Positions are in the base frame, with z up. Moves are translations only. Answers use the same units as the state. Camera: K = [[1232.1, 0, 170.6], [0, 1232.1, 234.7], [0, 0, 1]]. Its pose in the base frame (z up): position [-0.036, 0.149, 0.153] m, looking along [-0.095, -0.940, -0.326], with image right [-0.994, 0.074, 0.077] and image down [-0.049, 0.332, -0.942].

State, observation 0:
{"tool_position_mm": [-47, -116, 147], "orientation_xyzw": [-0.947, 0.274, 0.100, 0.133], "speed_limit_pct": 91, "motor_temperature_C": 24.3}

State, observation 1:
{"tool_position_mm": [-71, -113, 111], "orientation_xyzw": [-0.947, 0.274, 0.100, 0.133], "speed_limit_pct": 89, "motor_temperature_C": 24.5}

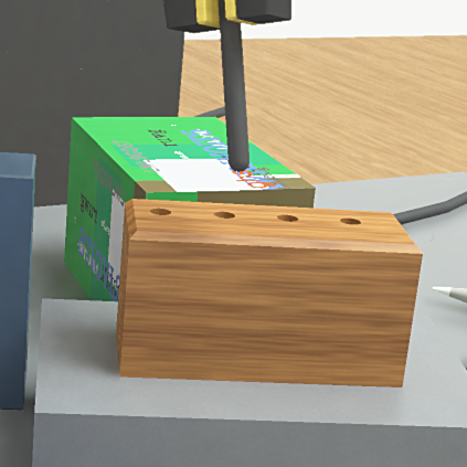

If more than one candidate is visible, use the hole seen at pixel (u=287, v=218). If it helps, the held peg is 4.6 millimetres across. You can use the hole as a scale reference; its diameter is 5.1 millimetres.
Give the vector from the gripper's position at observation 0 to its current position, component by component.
[-24, 3, -36]
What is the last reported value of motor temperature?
24.5 C
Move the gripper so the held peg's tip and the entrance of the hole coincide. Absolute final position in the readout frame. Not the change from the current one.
[-87, -133, 95]
